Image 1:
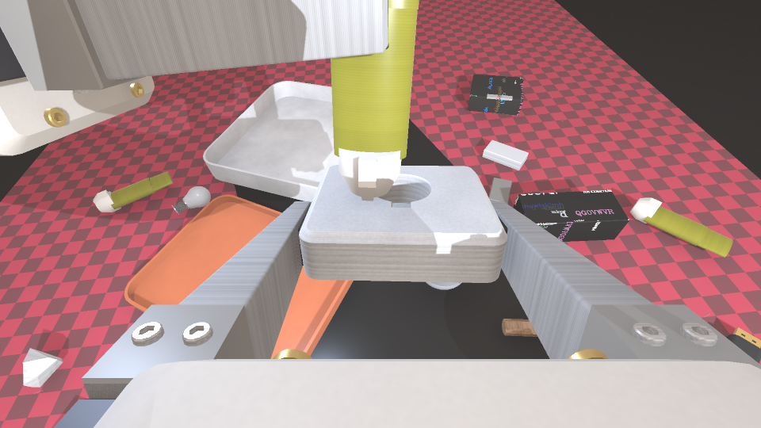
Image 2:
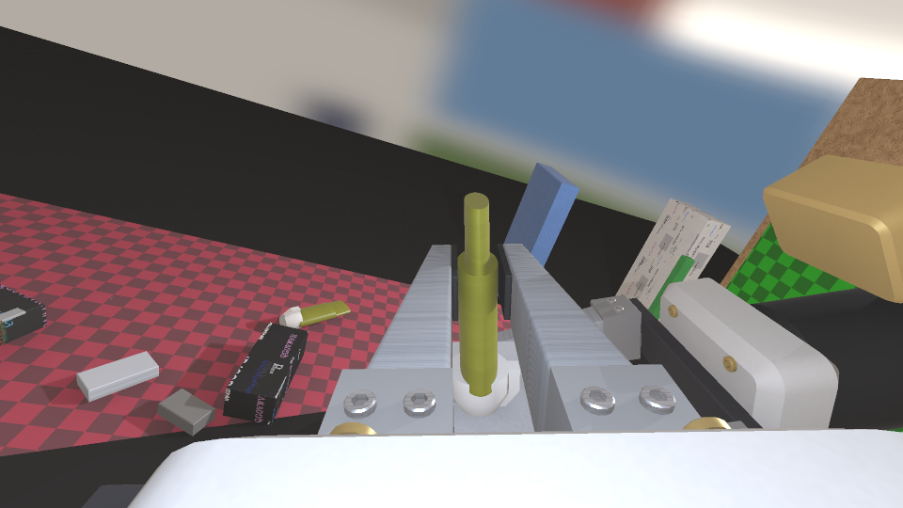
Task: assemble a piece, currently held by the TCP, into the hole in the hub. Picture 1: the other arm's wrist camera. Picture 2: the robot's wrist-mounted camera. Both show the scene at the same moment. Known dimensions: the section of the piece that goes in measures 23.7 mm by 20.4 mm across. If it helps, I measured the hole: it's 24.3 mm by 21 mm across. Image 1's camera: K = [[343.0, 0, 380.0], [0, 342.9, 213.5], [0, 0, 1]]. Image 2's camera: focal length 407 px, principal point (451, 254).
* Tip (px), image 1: (369, 188)
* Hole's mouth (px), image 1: (401, 186)
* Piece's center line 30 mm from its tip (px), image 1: (371, 97)
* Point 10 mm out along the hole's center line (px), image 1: (401, 160)
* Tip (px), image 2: (479, 403)
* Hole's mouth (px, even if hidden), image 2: (470, 384)
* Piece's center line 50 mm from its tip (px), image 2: (477, 270)
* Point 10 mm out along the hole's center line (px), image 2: (469, 362)
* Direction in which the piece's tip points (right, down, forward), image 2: [0.03, 0.94, 0.34]
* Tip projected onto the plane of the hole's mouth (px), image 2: (479, 405)
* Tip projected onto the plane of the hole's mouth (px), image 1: (369, 190)

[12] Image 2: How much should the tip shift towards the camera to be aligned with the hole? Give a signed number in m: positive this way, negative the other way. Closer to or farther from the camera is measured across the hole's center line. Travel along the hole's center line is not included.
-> -0.0107

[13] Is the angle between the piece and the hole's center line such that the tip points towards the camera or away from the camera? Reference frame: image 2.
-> Towards

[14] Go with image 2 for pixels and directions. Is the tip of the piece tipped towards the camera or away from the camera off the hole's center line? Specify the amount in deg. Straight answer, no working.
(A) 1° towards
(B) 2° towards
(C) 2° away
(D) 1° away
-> B

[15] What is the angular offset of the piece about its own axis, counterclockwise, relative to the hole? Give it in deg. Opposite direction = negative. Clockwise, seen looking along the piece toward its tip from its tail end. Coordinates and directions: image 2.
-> 0

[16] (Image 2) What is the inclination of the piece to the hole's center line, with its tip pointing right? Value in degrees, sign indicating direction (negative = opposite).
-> 1

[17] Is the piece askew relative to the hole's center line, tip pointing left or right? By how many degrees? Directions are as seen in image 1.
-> Left, 2°

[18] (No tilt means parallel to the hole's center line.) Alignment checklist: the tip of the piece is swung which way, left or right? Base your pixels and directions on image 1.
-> left
